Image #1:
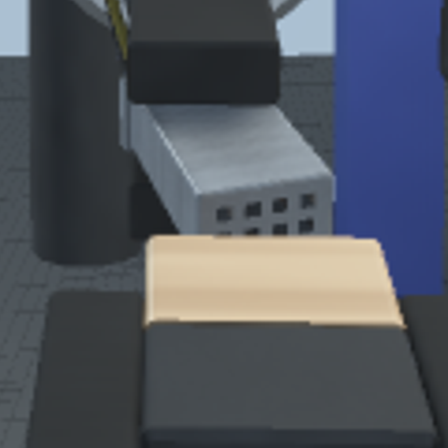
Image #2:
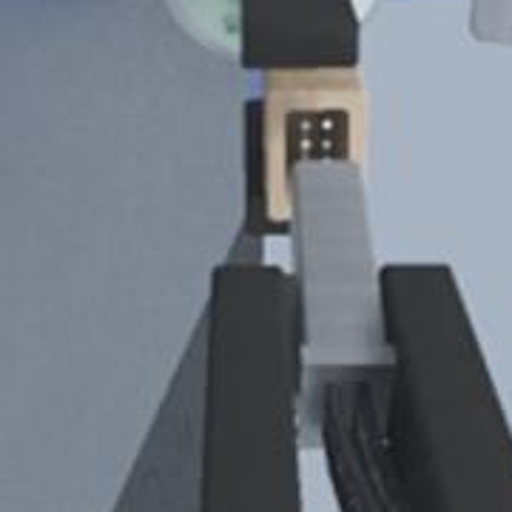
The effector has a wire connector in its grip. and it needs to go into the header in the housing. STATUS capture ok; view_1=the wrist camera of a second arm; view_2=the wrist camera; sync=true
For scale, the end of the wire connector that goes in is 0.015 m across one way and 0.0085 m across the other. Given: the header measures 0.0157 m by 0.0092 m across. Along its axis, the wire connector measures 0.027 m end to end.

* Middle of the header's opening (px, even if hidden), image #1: [260, 301]
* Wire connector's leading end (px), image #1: [266, 220]
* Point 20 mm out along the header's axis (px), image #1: [246, 183]
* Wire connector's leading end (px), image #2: [324, 200]
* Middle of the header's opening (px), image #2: [317, 158]
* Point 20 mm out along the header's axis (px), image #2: [331, 242]
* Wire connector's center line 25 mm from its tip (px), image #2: [342, 387]
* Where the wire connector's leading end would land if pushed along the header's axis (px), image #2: [315, 148]
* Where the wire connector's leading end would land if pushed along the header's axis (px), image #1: [278, 304]

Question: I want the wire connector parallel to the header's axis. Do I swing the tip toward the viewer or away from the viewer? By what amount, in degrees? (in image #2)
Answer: Away, 17°

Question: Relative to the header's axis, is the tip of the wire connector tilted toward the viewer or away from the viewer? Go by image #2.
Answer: Toward

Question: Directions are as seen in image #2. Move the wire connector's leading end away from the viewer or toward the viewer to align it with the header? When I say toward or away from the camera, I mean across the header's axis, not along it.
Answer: Away

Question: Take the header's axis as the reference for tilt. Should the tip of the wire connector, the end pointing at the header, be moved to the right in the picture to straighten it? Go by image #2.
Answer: No

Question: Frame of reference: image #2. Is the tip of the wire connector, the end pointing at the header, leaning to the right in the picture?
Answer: Yes

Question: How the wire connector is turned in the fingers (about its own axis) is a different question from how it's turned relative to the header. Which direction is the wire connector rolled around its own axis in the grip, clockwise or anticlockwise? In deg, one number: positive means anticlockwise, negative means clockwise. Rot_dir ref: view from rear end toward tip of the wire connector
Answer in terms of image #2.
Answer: 0
